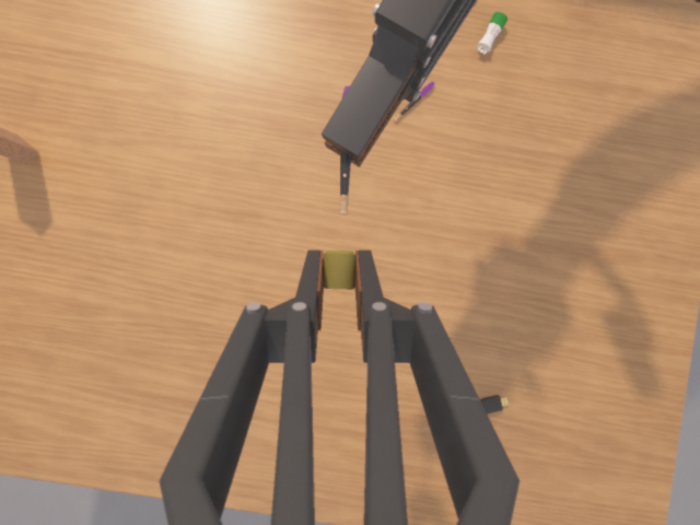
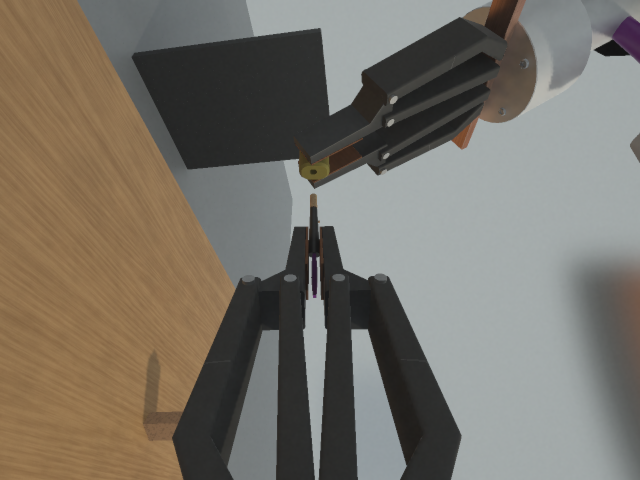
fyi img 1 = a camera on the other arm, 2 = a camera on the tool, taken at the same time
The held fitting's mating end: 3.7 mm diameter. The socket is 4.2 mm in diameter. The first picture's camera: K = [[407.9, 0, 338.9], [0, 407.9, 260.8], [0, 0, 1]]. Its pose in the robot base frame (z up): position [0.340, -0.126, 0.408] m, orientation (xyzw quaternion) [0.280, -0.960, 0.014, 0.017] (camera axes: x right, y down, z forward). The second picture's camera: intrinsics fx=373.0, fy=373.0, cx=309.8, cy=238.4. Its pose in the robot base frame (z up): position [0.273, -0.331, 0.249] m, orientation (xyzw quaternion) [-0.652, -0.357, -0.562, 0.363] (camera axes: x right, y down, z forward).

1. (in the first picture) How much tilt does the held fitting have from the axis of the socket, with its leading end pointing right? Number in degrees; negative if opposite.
0
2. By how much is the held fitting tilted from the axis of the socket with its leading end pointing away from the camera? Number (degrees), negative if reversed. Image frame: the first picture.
0
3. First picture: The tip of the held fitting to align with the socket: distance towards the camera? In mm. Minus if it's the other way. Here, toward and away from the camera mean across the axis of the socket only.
0.0
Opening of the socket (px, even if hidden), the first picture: x=341, y=251
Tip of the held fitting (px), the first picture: x=343, y=214
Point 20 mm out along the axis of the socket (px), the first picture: x=343, y=205
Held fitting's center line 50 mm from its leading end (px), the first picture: x=348, y=100
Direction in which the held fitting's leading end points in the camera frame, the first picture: [-0.04, 1.00, -0.02]
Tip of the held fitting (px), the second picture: x=313, y=195
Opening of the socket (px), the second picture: x=313, y=172
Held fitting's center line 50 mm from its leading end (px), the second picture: x=314, y=283
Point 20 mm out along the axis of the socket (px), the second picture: x=313, y=201
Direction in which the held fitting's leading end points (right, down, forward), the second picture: [0.00, -0.85, 0.52]
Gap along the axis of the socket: 16.1 mm
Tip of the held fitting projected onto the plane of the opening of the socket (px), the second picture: x=313, y=172
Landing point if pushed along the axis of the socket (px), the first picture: x=341, y=251
